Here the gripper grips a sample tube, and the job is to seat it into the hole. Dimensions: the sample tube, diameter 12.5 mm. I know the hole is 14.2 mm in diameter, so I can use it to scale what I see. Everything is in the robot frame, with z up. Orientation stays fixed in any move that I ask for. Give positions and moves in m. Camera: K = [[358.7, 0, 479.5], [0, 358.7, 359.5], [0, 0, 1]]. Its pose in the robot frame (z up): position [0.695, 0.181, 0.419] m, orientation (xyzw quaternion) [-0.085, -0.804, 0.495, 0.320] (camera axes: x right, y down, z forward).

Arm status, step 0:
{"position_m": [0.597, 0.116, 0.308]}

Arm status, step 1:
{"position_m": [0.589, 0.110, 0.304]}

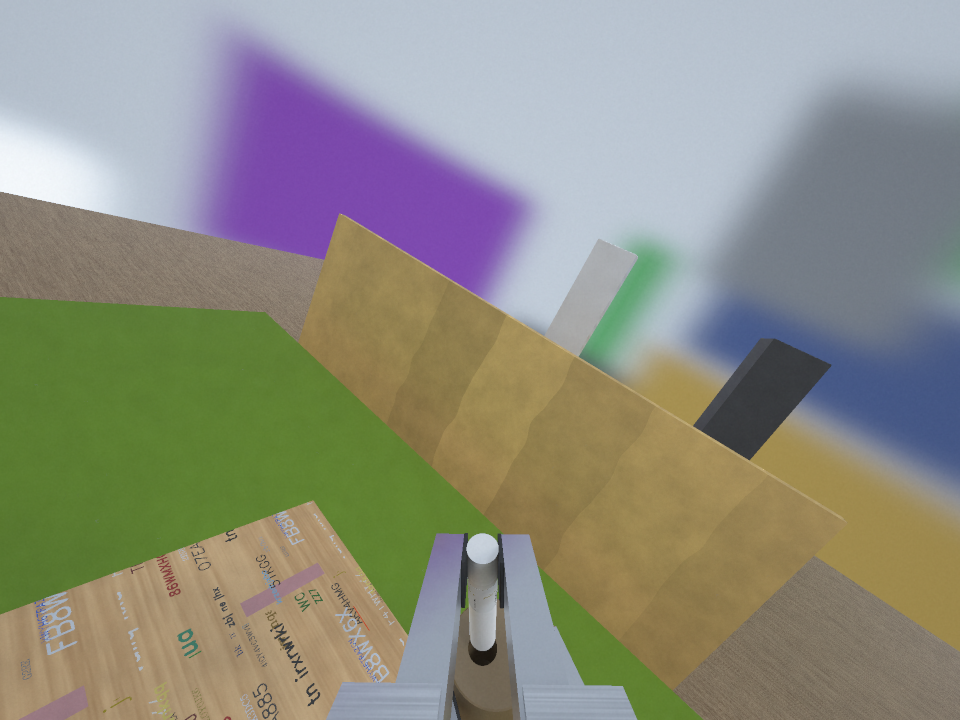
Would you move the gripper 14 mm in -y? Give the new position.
[0.589, 0.096, 0.304]
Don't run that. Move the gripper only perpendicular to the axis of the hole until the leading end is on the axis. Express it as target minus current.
[0.001, 0.003, 0.000]
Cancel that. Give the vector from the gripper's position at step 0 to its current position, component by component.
[-0.008, -0.006, -0.004]
